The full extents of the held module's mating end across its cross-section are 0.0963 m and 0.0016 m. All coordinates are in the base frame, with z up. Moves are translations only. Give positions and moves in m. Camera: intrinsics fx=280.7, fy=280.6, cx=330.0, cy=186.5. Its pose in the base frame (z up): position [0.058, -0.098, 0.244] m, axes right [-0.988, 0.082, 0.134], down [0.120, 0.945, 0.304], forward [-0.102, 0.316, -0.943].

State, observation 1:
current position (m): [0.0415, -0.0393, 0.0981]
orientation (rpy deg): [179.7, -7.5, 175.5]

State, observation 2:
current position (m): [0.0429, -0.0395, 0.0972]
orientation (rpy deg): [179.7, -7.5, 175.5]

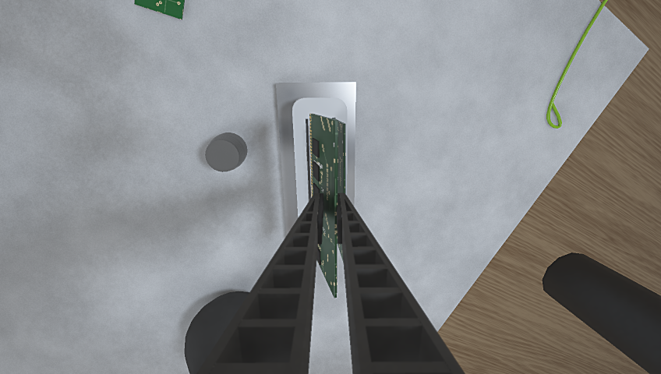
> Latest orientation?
[179.7, -7.5, 175.5]
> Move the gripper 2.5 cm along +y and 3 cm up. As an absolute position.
[0.0429, -0.0145, 0.1272]
